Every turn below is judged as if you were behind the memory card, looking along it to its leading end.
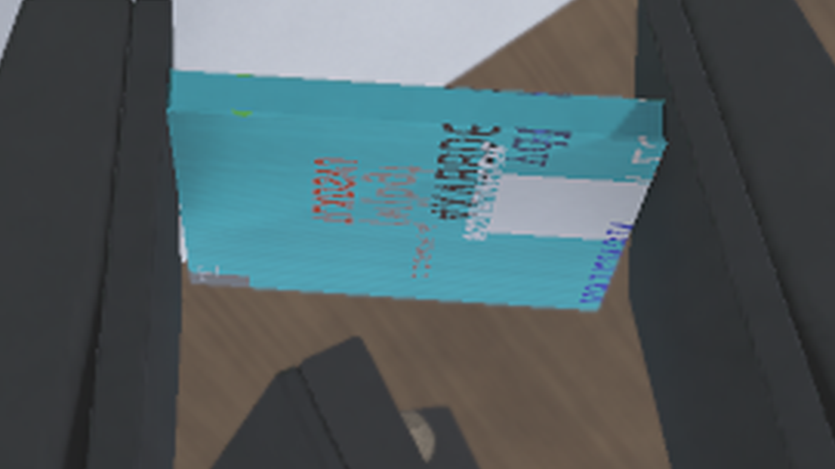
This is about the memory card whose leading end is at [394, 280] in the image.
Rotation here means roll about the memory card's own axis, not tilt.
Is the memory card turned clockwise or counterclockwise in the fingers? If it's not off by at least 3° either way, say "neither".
Clockwise
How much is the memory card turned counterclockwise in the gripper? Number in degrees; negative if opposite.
-5
